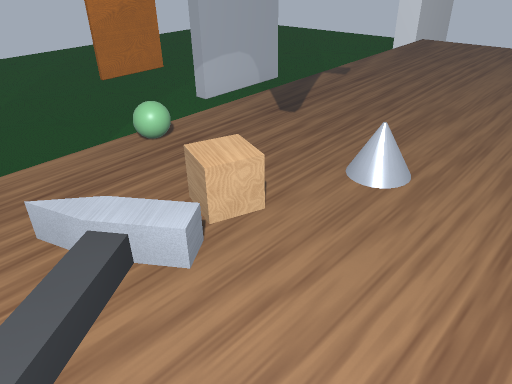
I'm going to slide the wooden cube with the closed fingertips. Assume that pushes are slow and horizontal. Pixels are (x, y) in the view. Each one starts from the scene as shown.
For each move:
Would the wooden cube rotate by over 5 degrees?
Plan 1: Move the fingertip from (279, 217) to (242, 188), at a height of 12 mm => Yes.
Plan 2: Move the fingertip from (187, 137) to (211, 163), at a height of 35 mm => Yes.
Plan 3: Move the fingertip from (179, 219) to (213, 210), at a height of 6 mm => Yes.
